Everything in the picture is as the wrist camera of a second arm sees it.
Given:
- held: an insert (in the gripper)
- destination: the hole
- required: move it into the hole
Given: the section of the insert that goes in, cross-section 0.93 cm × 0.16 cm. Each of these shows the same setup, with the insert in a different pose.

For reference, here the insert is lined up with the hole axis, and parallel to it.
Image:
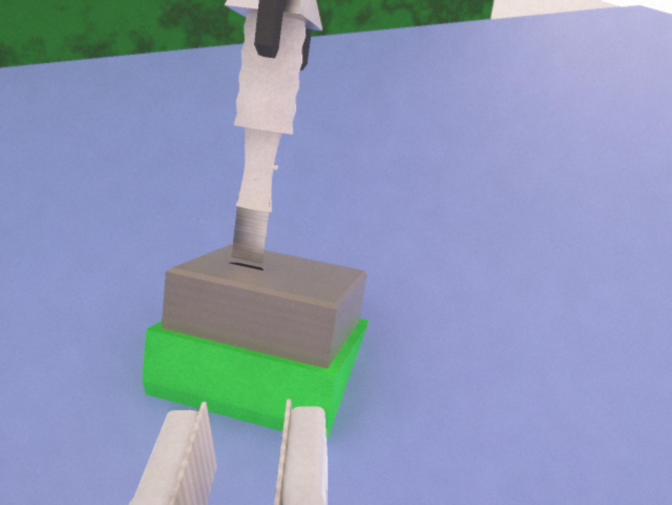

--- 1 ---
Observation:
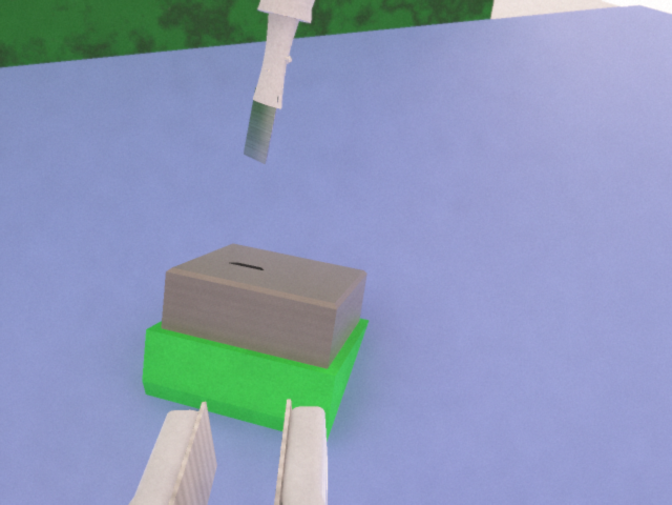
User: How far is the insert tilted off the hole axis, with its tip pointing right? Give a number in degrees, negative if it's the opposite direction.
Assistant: -4
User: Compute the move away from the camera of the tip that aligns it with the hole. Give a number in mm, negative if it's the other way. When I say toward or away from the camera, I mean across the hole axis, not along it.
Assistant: 1.4
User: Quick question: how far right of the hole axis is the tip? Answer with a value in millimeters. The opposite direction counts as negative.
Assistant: -0.9
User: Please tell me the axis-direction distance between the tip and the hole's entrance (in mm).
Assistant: 29.3 mm

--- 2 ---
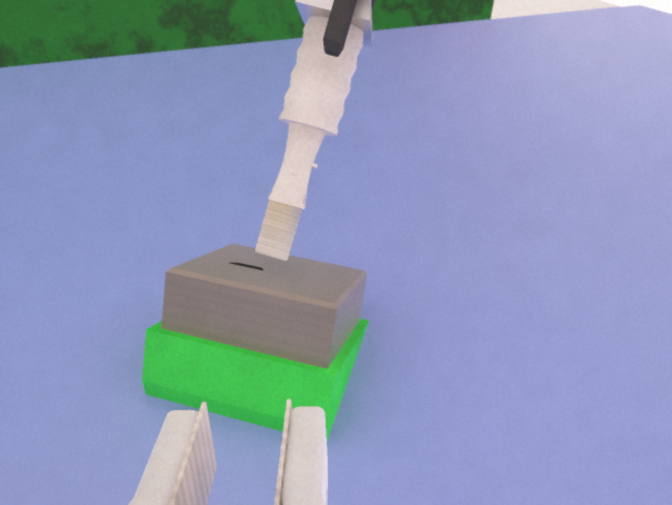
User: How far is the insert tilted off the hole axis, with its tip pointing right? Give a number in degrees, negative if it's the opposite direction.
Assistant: -9
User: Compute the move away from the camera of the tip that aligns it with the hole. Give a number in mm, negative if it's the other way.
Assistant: 4.9
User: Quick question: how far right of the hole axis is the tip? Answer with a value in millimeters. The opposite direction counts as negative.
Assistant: 6.2
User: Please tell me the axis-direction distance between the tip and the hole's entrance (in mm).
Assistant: 4.7 mm

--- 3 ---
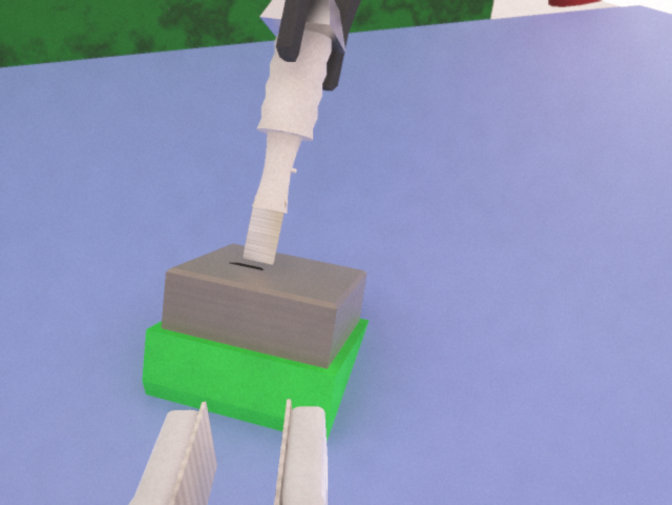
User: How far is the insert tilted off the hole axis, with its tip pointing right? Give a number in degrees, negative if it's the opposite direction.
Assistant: -5
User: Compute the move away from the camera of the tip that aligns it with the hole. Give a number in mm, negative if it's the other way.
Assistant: 0.8
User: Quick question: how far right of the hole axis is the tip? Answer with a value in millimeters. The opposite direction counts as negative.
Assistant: 3.0
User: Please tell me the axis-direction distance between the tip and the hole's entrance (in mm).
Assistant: 1.8 mm

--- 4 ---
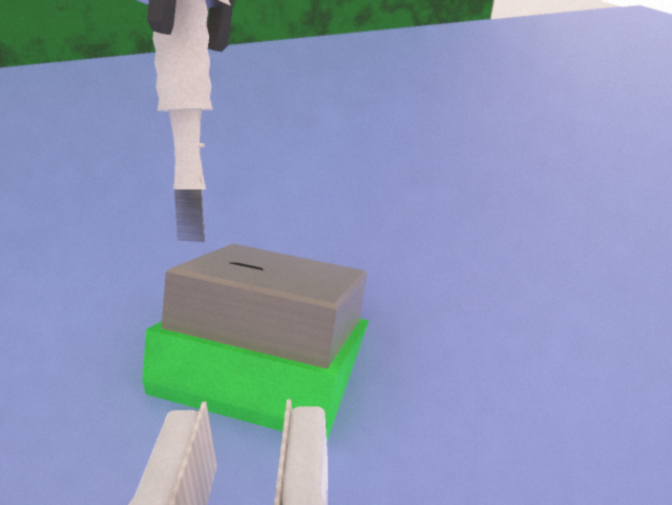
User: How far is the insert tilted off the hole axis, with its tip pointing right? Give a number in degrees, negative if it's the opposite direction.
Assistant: 8
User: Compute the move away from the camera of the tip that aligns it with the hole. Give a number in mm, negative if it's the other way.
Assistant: -6.5
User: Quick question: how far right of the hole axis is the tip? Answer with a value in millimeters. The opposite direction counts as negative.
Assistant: -15.5
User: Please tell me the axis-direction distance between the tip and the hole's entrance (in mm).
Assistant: 3.9 mm

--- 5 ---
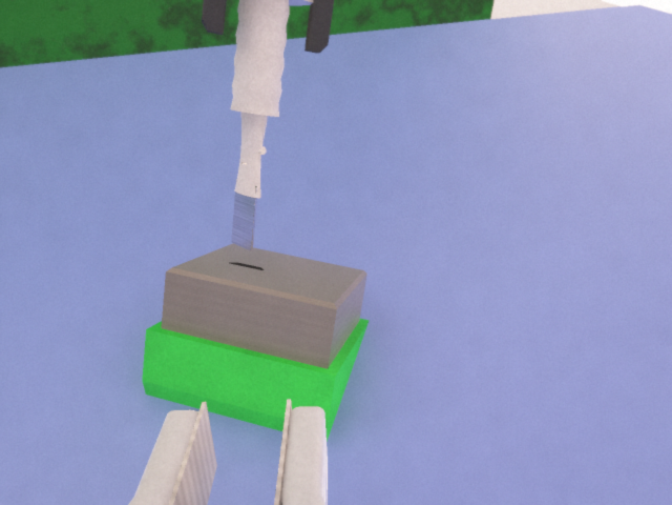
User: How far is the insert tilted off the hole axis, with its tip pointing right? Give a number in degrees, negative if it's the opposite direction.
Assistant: 2
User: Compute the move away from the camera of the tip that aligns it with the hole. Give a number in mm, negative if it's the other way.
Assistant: 0.7
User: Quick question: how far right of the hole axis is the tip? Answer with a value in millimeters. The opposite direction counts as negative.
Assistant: -1.7
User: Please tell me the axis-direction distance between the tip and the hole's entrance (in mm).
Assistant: 5.5 mm

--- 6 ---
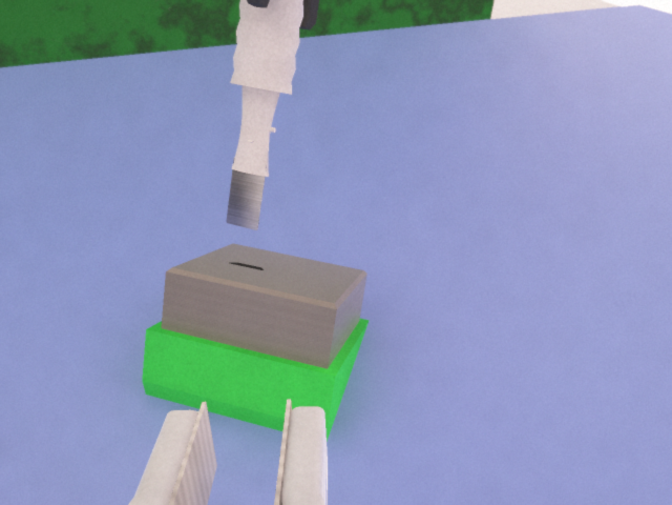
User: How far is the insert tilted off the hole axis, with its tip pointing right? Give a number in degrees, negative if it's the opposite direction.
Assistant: -1
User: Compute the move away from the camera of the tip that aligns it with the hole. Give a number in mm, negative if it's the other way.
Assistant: 3.2
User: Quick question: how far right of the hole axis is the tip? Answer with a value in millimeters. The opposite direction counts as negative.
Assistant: -2.4
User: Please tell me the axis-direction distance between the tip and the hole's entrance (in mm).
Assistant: 11.5 mm

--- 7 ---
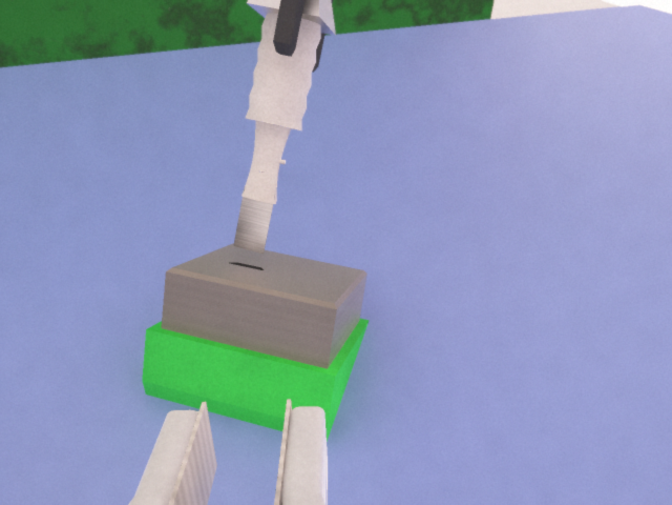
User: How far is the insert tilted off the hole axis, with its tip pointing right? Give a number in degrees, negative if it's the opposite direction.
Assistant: -4
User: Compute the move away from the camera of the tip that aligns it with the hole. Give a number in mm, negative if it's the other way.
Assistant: -5.3
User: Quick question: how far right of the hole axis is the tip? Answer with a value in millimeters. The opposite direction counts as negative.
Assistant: 0.0
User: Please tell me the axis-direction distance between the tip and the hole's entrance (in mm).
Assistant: 3.3 mm
